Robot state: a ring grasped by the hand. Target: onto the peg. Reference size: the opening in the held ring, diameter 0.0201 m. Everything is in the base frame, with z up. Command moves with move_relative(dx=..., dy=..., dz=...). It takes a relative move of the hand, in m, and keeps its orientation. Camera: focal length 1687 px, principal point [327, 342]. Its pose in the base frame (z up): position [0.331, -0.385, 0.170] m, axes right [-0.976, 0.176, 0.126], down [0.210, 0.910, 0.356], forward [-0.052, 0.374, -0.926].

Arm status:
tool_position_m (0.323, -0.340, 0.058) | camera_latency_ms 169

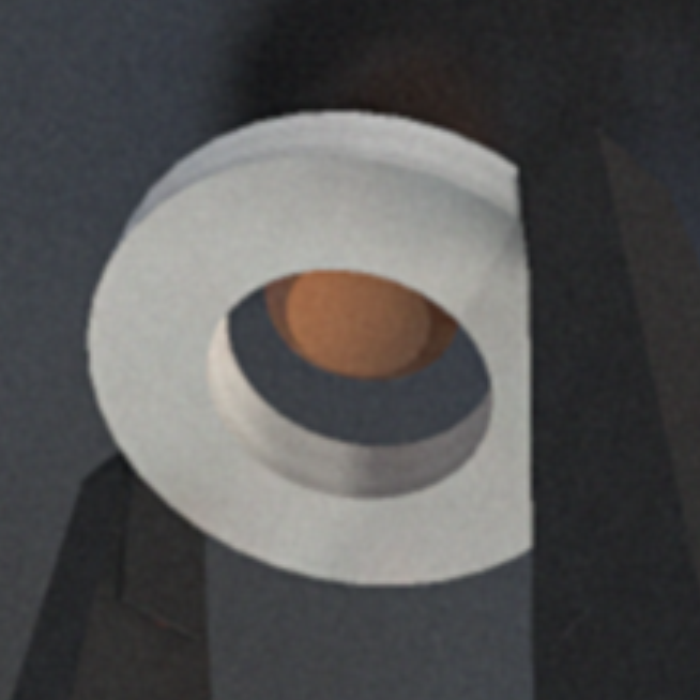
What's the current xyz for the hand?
(0.323, -0.340, 0.058)
